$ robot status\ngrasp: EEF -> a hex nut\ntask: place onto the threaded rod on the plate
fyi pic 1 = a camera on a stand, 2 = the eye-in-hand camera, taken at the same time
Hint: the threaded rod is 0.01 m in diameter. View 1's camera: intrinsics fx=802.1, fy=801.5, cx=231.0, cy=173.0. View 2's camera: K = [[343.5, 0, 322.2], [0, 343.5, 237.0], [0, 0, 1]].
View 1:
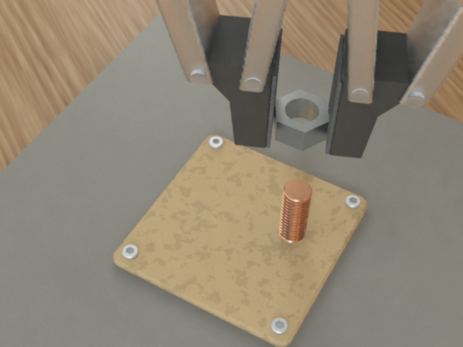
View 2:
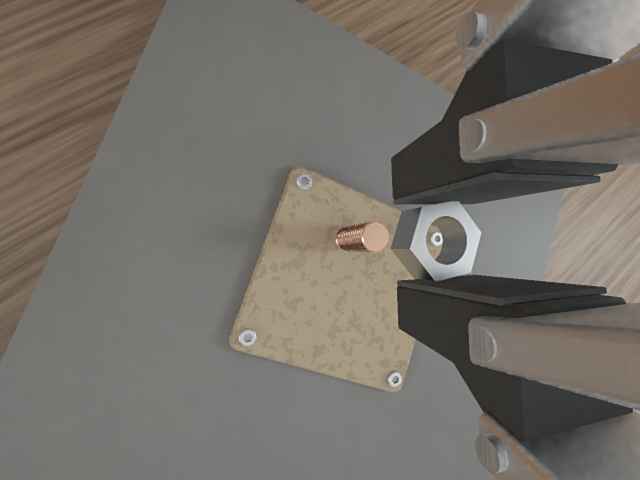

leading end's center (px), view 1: (299, 129)
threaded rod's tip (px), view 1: (297, 189)
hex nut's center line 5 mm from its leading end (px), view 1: (300, 118)
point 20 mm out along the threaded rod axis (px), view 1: (303, 150)
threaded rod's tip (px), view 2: (376, 236)
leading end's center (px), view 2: (423, 241)
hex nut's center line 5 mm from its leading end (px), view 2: (436, 240)
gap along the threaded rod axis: 27.8 mm
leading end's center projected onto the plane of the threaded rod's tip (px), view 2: (372, 243)
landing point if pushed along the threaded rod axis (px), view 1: (291, 186)
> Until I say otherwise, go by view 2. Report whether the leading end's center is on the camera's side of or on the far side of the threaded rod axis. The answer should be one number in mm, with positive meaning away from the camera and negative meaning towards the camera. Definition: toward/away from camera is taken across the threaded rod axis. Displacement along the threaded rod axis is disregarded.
-1.5
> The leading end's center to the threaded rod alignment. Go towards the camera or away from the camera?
away
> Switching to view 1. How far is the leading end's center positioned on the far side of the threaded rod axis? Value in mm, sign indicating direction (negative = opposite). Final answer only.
+1.4
